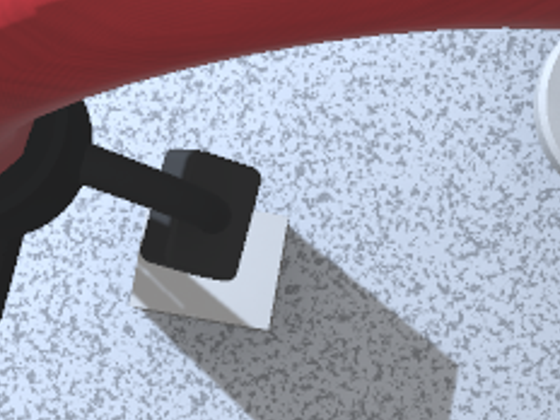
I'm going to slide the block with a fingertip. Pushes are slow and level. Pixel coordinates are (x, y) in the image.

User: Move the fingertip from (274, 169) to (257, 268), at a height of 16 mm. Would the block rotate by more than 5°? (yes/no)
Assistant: yes

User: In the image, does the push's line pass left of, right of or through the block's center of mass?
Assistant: Right of it

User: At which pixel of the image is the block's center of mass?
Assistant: (211, 264)

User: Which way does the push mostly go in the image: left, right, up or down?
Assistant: down
